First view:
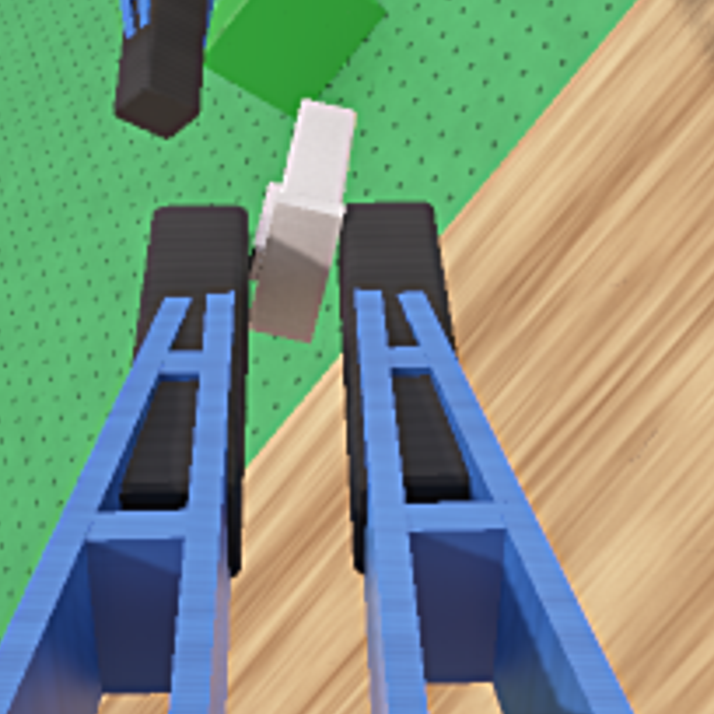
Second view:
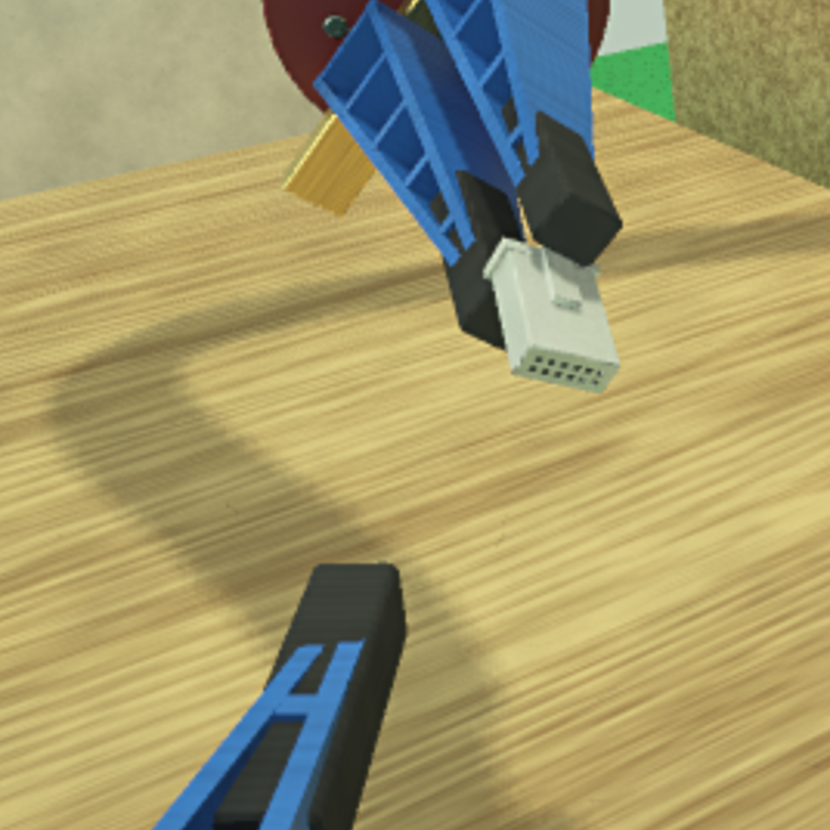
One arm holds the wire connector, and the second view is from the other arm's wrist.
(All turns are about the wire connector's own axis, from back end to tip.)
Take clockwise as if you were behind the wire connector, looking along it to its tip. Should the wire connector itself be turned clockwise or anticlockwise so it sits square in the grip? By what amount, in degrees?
Anticlockwise, 11.4 degrees
